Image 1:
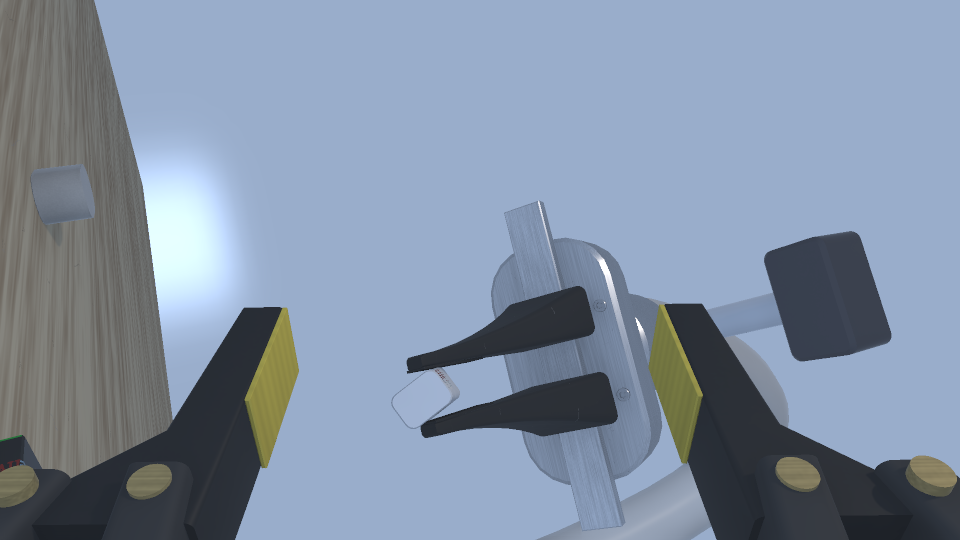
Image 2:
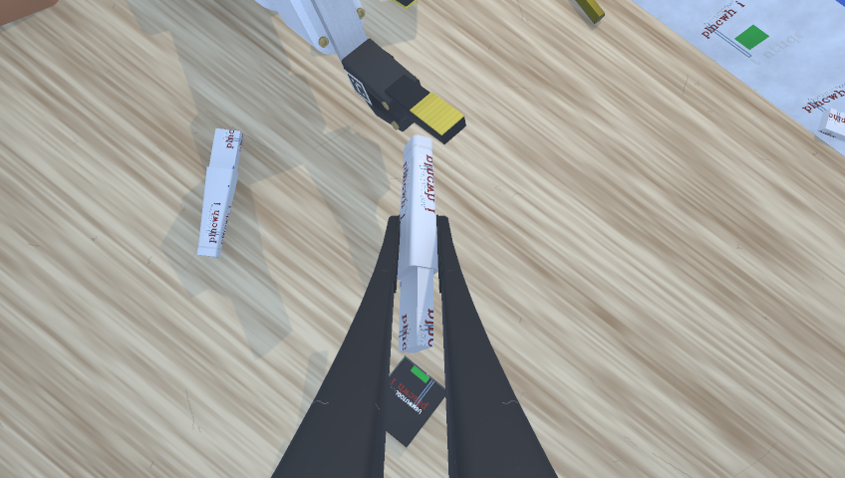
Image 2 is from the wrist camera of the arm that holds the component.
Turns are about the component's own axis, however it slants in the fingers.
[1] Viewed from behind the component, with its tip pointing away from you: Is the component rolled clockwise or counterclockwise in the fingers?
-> clockwise
